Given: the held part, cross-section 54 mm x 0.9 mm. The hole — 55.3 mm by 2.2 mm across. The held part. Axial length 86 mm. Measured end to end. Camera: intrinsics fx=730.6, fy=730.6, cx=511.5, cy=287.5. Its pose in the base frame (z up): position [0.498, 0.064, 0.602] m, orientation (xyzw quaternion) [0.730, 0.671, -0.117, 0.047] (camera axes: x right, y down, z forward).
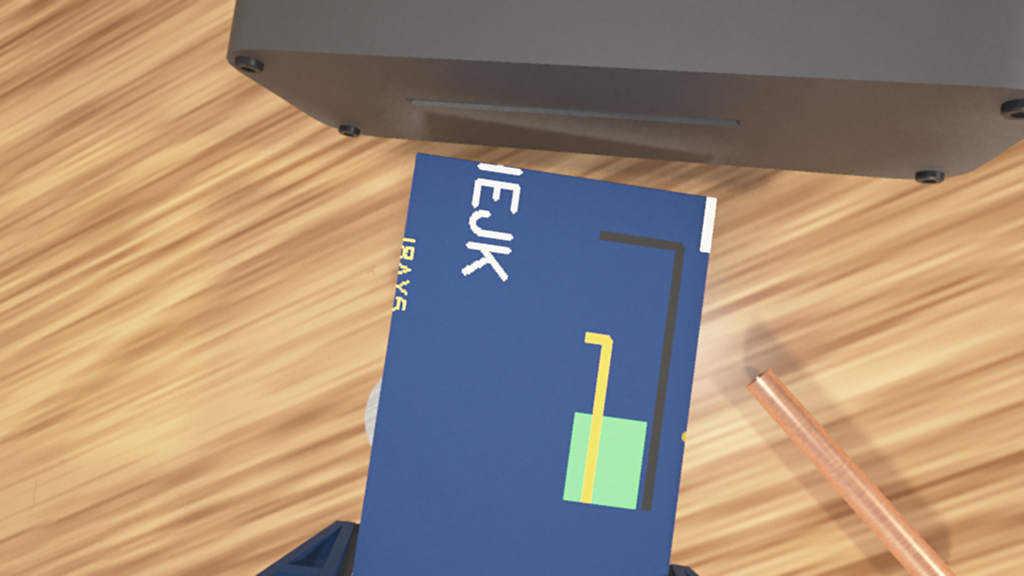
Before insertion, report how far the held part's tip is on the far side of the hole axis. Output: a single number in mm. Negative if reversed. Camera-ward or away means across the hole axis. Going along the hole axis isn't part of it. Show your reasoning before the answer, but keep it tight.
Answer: Tip at [567, 175], hole at [564, 111]
Gap along the axis ≈ 8.7 mm
Pushed straight in, it lands at [574, 127]
Its miss has a component of 14.8 px away from the camera
Scale that way ≈ 1.7 px/mm
Offset = 14.8 / 1.7 = 8.7 mm
Answer: +8.7
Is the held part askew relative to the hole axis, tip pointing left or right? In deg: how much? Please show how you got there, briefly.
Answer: Tip at [567, 175]
50 mm back along its center line: [528, 456]
If it were straight, that would be at [528, 456]
The difference has a component of 0.0 px right
At about 5.75 px/mm, that's 0.0 / 5.75 = 0.0 mm
Its rear end leans asin(0.0 / 50) = 0° that way
Answer: 0°
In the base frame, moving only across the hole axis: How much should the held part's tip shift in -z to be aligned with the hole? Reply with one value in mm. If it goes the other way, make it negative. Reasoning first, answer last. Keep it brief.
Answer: Move right ≈ -2.1 mm, along [0.21, 0.96, -0.20]
Move away from the camera ≈ -8.7 mm, along [-0.04, -0.19, -0.98]
z: -2.1 × -0.2 + -8.7 × -0.98 = 8.9 mm
Answer: -8.9
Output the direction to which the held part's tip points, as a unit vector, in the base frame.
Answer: [-0.98, 0.22, 0.00]
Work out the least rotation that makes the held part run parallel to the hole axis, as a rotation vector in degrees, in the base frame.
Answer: [0, 0, 0]
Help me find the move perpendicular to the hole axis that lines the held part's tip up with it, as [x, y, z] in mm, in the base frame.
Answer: [-0.1, -0.3, 9.0]
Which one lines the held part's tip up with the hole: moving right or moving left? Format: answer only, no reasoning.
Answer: Left
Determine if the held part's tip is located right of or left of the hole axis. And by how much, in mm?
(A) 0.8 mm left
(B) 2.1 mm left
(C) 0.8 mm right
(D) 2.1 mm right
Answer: D
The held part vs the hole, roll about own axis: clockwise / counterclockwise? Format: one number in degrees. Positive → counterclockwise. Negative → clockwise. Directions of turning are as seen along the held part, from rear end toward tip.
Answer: -17
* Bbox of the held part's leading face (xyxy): [424, 153, 709, 197]
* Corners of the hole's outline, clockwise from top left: [409, 99], [735, 120], [734, 125], [413, 103]
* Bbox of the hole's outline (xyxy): [409, 99, 735, 125]
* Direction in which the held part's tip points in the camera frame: [0.14, -0.99, 0.06]
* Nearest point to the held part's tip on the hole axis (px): [557, 162]
